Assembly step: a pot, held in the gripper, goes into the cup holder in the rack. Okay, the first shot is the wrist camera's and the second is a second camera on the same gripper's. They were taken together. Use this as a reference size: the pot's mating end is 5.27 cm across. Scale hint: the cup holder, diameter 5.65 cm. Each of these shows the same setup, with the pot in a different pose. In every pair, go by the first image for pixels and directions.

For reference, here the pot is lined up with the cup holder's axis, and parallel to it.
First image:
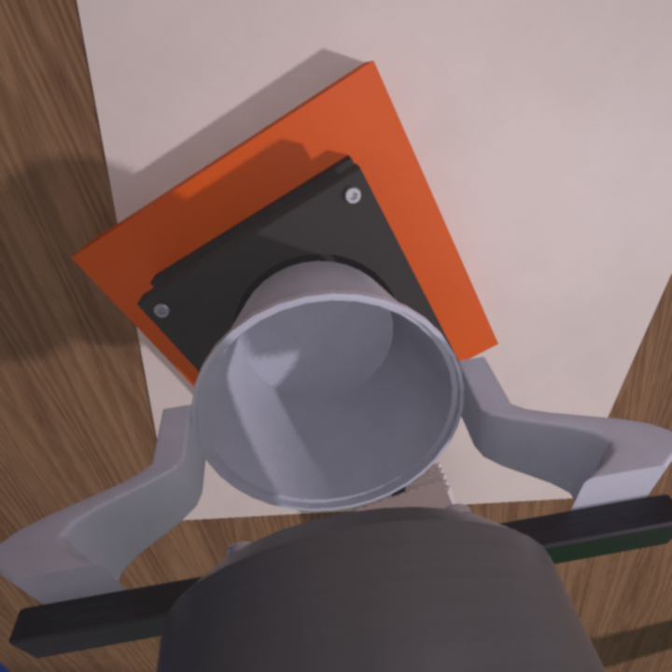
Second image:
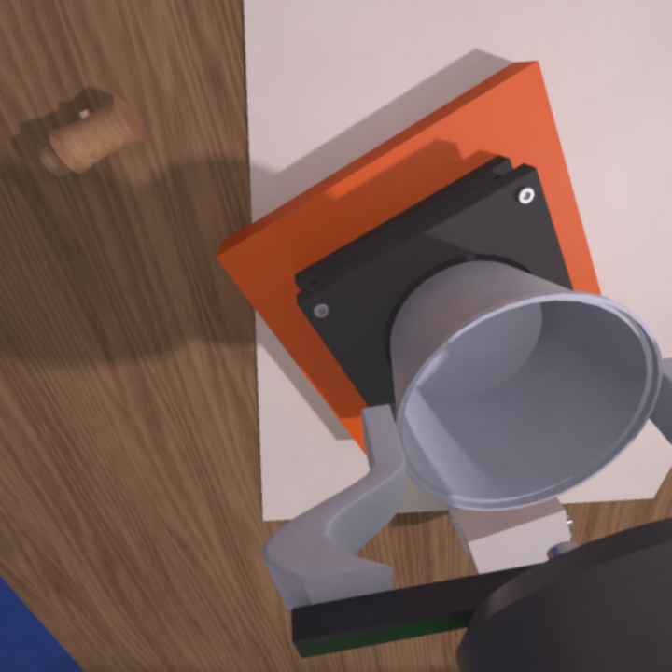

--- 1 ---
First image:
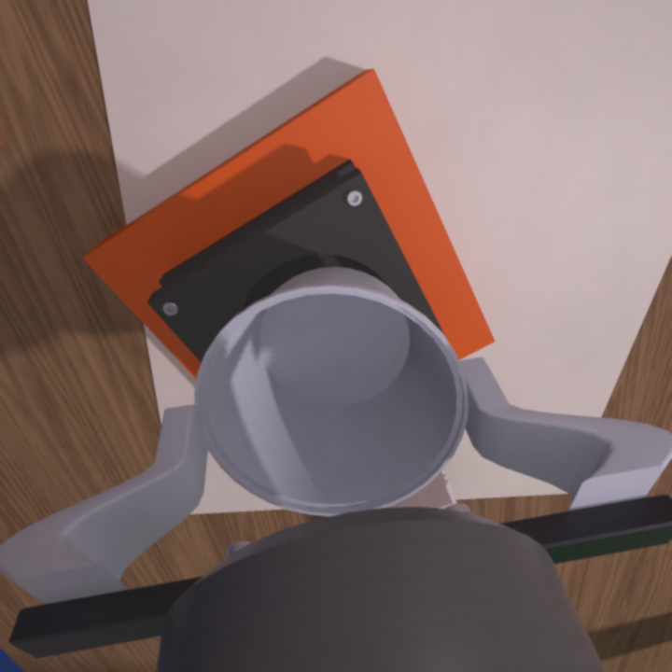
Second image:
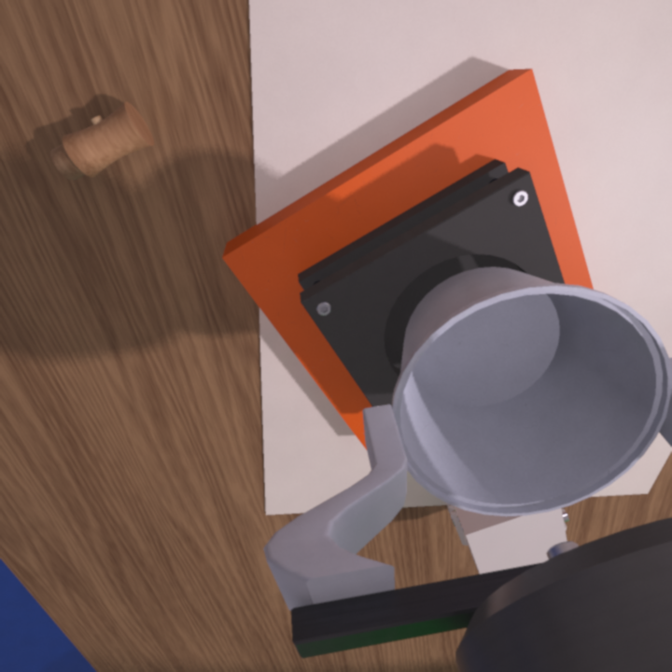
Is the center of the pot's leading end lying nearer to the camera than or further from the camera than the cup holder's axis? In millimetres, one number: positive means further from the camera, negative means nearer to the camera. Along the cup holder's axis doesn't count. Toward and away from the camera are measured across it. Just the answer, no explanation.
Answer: 1.3

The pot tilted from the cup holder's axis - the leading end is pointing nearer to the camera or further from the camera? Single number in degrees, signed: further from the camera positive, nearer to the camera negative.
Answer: 5.8

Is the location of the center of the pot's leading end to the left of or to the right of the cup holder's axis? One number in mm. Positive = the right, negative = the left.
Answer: 3.9
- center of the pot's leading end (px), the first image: x=334, y=342

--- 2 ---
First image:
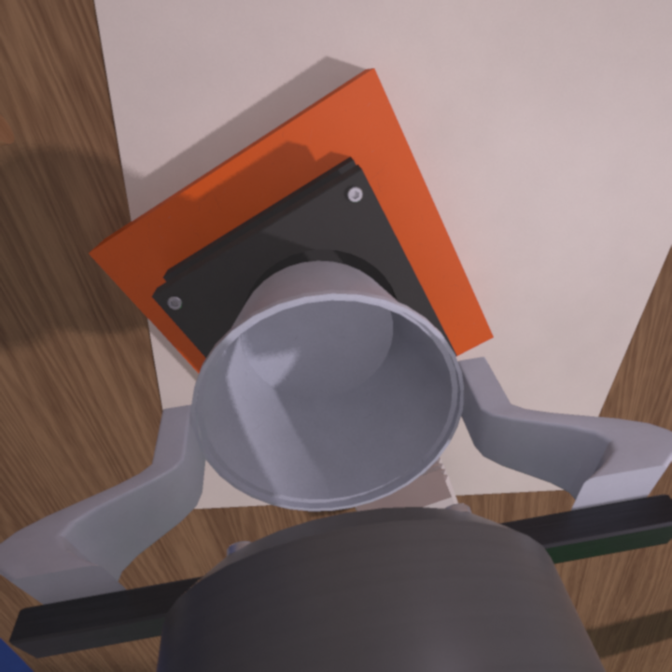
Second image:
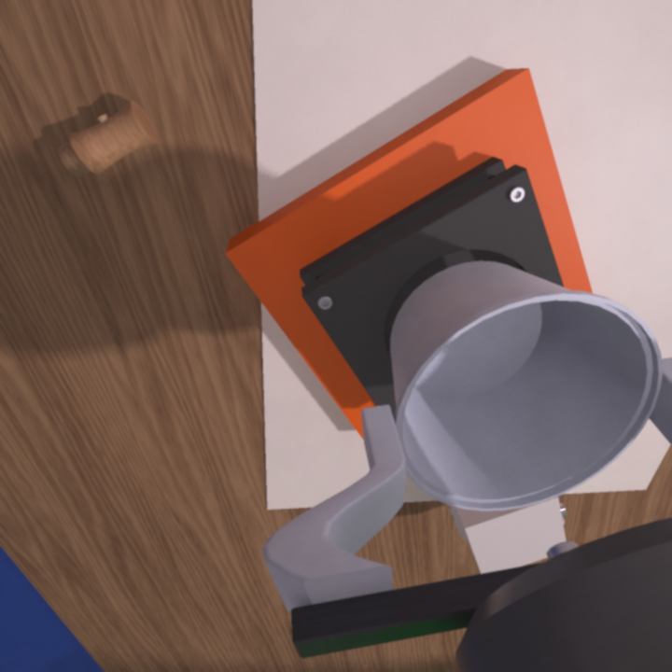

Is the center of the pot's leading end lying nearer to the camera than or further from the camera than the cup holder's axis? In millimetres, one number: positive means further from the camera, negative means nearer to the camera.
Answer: -1.9

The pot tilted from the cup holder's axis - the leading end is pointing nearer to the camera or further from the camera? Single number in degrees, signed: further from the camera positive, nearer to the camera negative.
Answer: -0.2

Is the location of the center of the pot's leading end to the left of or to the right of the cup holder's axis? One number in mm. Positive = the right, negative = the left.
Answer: -1.7
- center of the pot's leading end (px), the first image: x=318, y=335

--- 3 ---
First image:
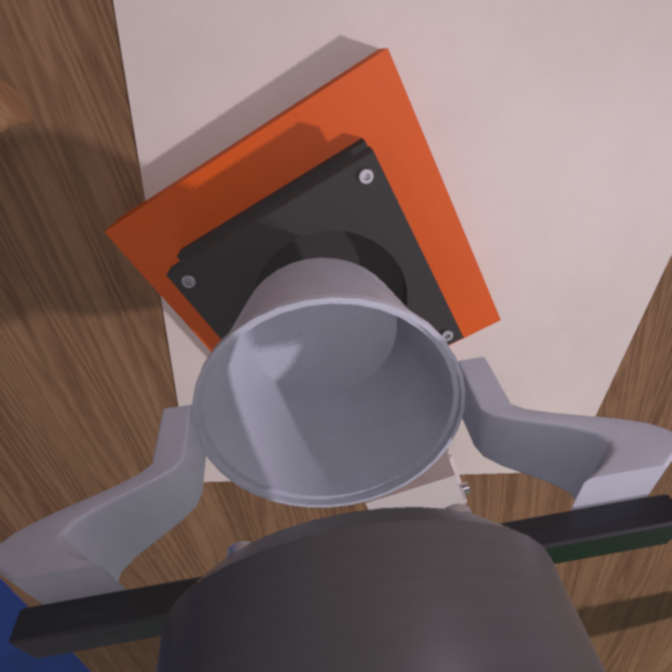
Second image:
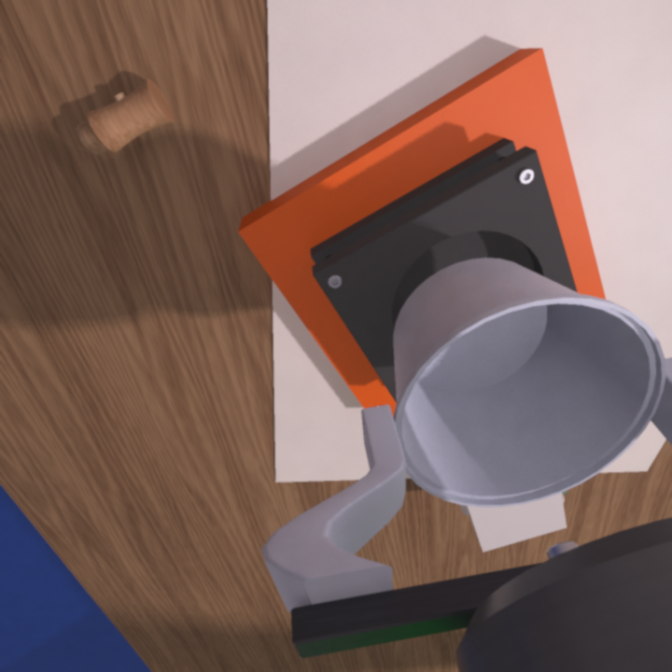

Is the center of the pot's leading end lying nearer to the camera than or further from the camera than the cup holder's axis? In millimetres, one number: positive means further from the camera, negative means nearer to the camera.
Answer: 0.4

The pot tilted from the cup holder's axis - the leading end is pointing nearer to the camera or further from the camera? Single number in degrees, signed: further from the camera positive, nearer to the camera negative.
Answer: 0.0

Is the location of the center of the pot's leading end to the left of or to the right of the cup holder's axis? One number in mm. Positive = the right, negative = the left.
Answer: -4.6
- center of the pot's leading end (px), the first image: x=321, y=331

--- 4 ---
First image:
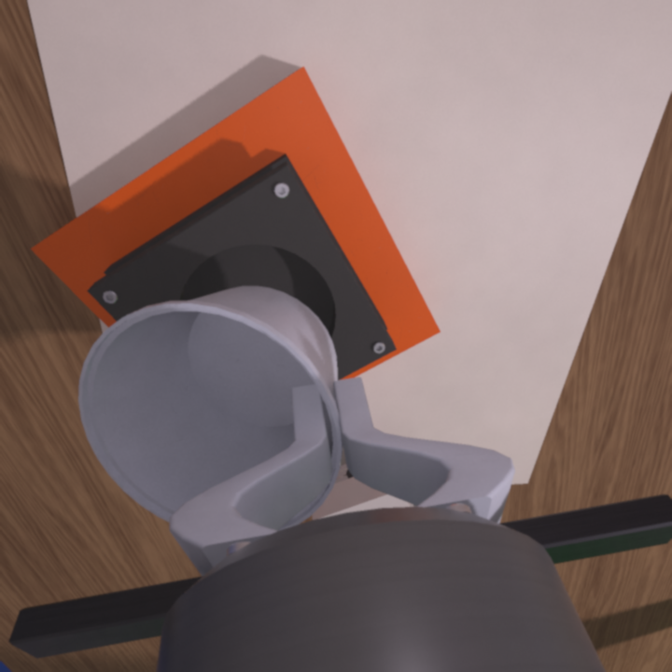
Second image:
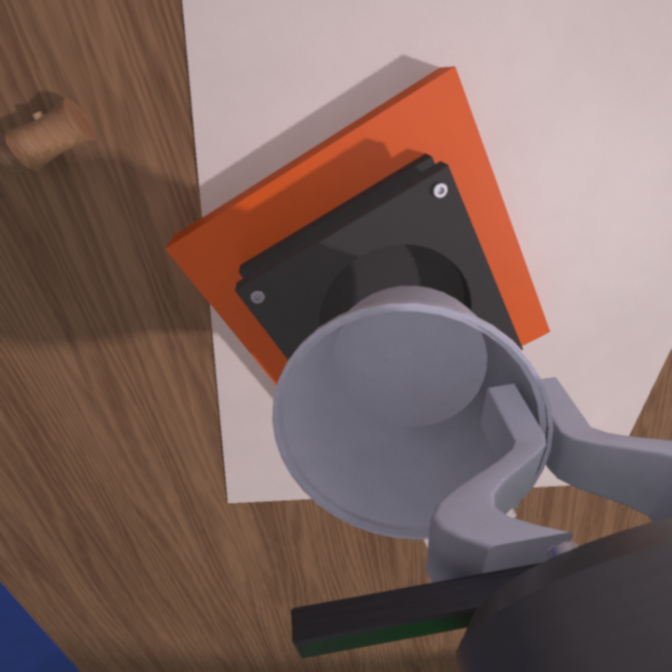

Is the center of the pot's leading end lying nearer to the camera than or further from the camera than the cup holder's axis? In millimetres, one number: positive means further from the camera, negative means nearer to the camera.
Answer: 6.4

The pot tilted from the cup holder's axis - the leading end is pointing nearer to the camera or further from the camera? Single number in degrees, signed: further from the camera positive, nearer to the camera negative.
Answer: 5.0

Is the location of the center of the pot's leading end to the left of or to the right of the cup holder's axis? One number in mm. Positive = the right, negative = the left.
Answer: 1.4
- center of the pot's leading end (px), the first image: x=260, y=361
